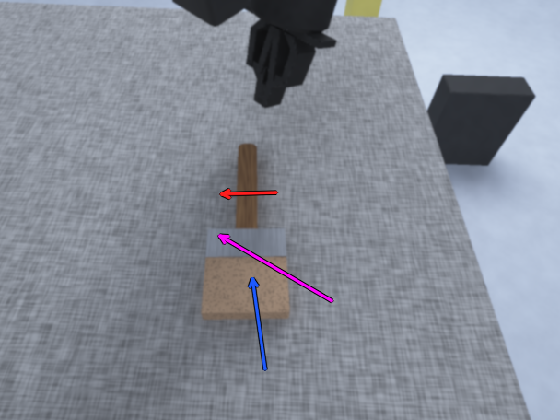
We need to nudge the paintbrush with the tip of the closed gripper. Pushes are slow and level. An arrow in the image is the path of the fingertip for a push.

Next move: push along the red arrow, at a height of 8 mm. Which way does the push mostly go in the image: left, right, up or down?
left

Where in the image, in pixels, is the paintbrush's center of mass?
(246, 239)

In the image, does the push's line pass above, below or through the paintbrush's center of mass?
Above it

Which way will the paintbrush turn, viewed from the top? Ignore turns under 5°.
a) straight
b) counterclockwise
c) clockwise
b
